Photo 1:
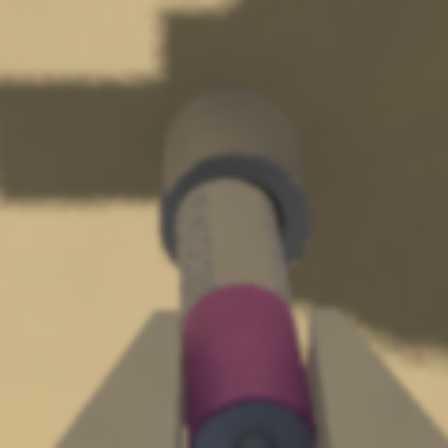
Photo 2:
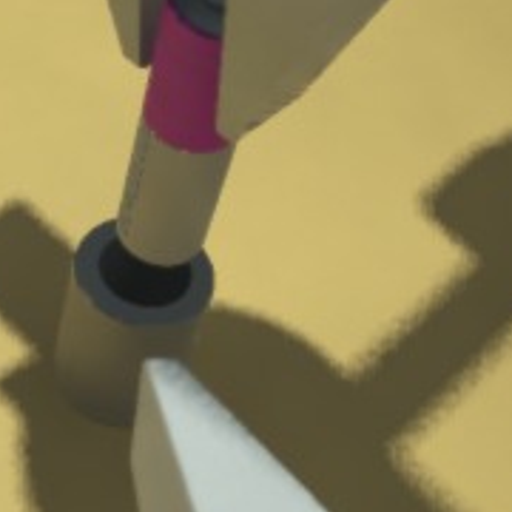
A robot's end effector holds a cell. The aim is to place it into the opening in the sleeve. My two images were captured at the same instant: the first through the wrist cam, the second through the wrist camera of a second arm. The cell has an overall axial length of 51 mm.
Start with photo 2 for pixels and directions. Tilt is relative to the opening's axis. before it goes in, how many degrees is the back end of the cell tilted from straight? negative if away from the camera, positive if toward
+5°
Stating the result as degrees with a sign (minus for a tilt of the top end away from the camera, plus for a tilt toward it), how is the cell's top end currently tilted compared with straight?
+5°
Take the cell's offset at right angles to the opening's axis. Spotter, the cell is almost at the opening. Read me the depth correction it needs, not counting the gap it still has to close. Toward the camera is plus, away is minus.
+3.5 mm
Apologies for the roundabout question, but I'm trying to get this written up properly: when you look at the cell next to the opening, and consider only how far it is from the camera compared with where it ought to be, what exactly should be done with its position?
Move it closer to the camera
